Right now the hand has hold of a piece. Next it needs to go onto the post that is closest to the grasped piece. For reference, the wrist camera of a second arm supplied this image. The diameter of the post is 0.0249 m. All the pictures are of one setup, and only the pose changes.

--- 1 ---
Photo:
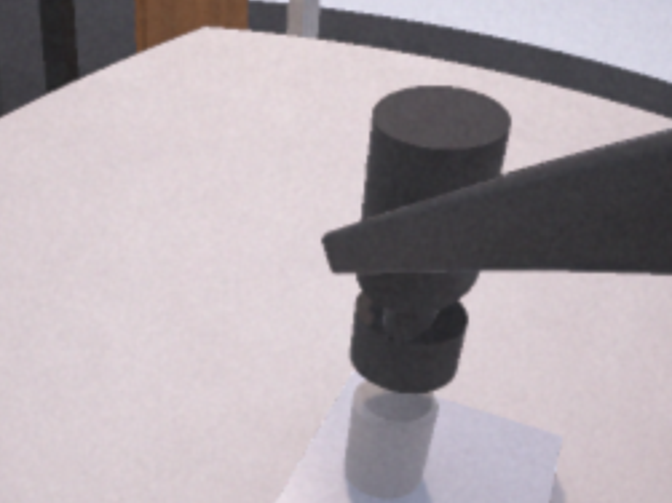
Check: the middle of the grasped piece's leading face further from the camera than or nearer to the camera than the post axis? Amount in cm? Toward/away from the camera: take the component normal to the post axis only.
0.0 cm

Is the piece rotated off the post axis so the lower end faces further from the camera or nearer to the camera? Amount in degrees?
0°

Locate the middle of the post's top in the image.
x=396, y=396

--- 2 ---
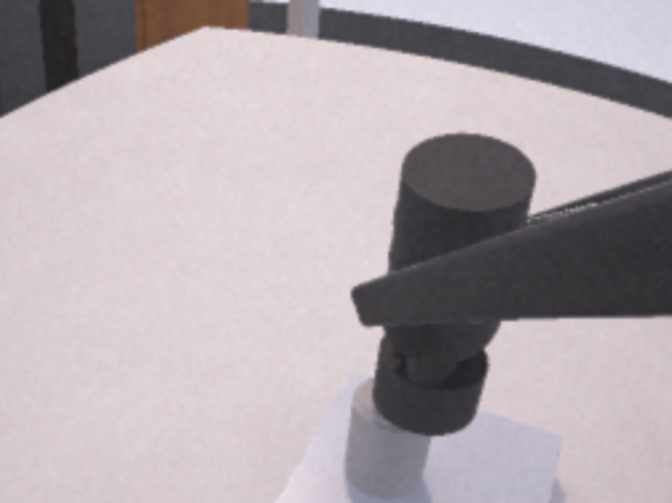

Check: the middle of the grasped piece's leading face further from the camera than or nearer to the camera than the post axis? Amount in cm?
0.2 cm nearer

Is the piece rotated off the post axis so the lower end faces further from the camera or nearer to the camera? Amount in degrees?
0°

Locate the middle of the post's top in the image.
x=396, y=396

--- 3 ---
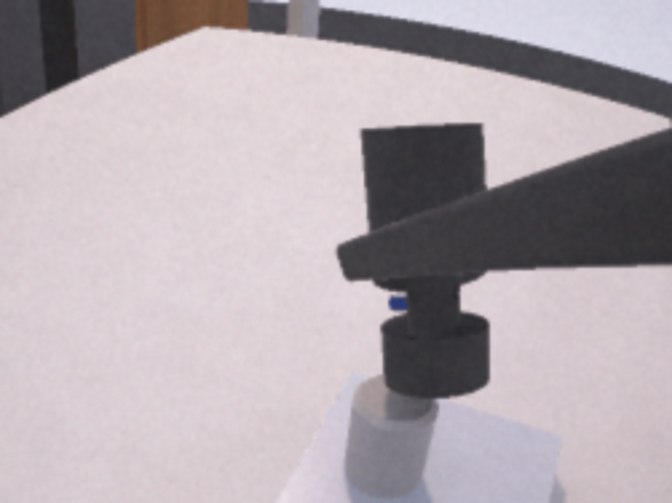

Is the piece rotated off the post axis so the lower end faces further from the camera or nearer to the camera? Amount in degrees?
17° nearer

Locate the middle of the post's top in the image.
x=396, y=396

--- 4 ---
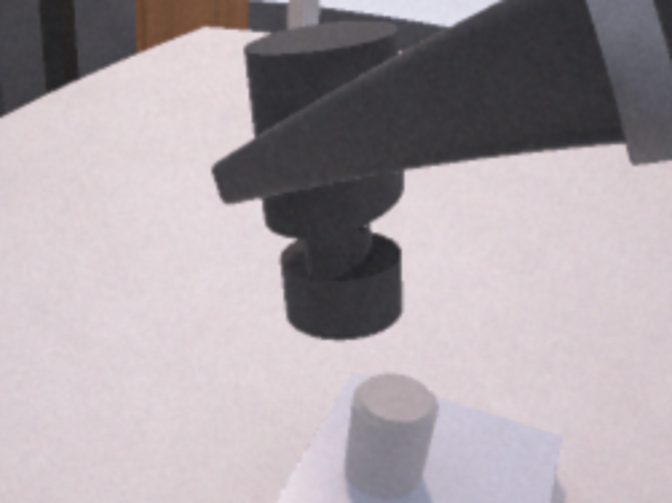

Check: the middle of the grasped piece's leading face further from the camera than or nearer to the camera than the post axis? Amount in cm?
0.4 cm nearer

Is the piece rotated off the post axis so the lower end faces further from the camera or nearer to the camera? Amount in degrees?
3° nearer

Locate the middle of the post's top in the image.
x=396, y=396

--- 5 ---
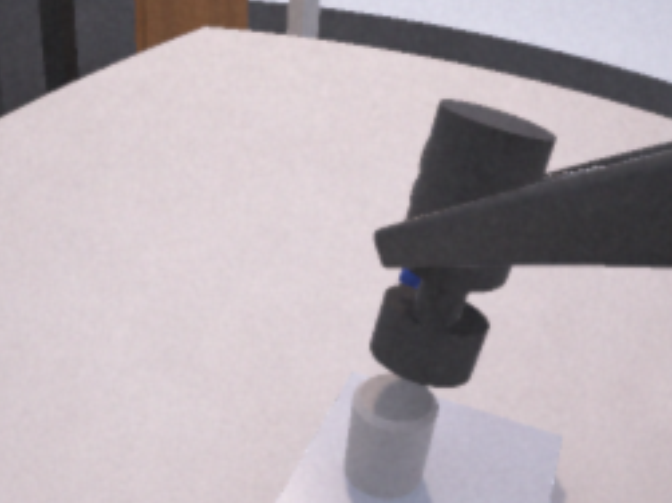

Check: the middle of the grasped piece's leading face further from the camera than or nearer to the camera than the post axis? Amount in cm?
0.4 cm further

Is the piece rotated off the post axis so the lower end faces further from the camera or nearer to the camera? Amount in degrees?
11° nearer

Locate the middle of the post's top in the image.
x=396, y=396

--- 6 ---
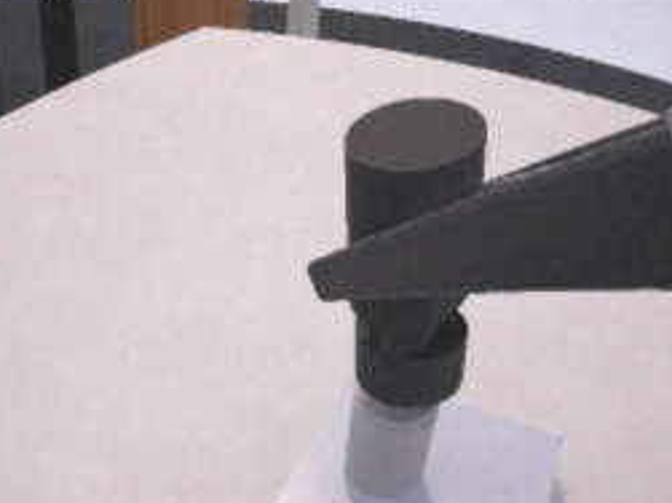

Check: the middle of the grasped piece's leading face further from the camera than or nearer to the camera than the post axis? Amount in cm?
0.1 cm nearer

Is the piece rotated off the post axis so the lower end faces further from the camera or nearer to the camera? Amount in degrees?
2° further

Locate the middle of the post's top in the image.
x=396, y=396

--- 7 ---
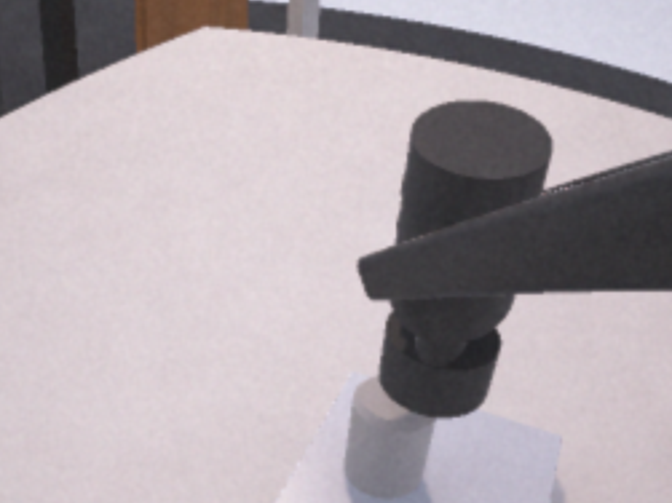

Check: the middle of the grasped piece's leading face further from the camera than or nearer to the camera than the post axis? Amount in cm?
0.6 cm nearer

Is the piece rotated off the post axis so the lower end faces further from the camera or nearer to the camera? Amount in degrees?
2° further

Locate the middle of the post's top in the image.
x=396, y=396

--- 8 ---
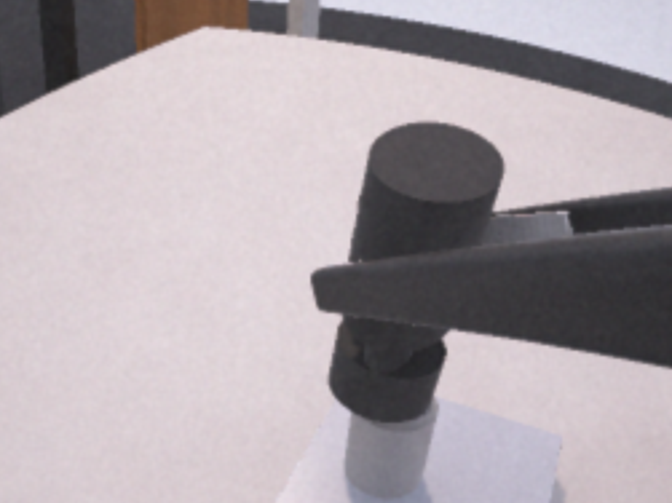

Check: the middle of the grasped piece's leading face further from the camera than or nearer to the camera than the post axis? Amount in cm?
0.1 cm nearer

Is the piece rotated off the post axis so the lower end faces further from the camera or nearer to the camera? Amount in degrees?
1° further

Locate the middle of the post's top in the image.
x=396, y=396
